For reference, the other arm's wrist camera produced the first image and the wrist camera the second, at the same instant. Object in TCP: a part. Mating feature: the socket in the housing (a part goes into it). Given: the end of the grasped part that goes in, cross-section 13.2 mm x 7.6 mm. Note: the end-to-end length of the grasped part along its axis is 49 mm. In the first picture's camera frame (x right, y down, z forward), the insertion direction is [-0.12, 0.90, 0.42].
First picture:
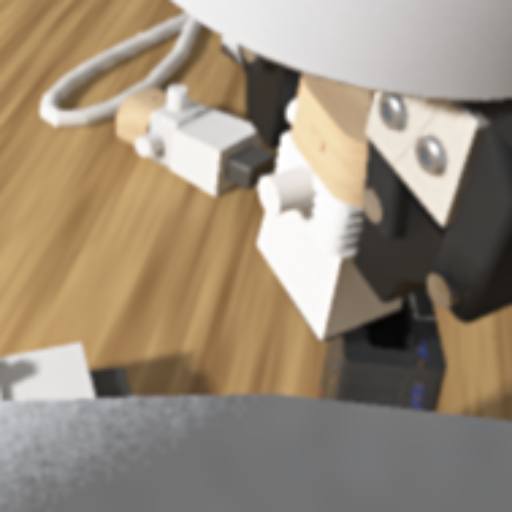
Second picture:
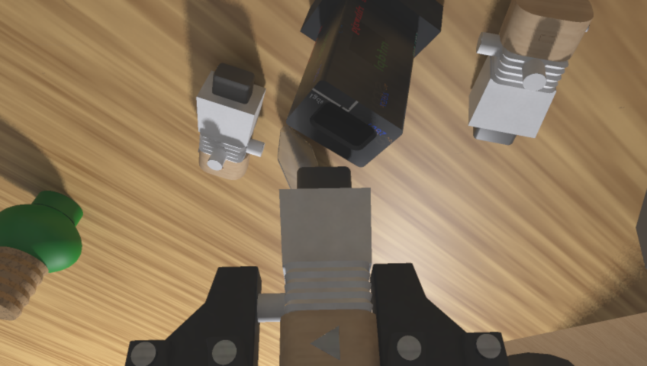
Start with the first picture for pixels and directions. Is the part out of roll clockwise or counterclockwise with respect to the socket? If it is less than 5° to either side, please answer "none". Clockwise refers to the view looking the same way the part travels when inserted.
Counterclockwise
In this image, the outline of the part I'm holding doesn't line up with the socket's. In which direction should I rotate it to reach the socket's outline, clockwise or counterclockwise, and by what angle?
Clockwise, 31°.
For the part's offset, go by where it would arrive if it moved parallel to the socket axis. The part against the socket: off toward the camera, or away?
toward the camera
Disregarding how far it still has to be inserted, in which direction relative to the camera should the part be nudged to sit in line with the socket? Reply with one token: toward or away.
away
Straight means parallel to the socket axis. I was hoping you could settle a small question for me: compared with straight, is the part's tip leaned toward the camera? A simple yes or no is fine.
No
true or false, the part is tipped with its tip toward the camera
false
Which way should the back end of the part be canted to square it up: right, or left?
It should be canted left.
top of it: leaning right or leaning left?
right
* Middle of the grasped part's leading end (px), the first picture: [320, 307]
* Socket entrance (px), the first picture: [389, 321]
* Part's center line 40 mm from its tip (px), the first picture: [359, 138]
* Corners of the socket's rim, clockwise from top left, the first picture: [364, 295], [407, 299], [416, 348], [370, 344]
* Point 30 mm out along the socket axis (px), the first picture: [419, 173]
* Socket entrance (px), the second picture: [343, 127]
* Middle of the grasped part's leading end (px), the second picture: [323, 174]
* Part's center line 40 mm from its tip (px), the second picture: [328, 337]
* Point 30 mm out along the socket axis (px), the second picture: [315, 231]
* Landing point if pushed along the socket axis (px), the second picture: [327, 162]
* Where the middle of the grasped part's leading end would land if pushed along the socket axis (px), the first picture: [316, 328]
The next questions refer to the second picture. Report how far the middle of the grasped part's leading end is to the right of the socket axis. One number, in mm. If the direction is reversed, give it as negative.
-1.5
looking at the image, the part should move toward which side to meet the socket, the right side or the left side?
the right side
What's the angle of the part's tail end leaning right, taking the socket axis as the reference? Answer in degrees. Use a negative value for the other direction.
14
